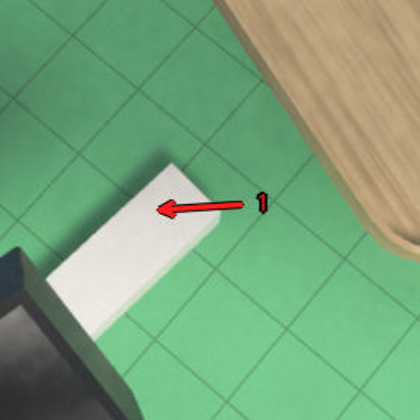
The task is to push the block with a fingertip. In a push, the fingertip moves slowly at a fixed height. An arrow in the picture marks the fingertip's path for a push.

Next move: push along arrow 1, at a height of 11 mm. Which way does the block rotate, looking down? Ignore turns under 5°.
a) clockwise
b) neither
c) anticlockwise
c
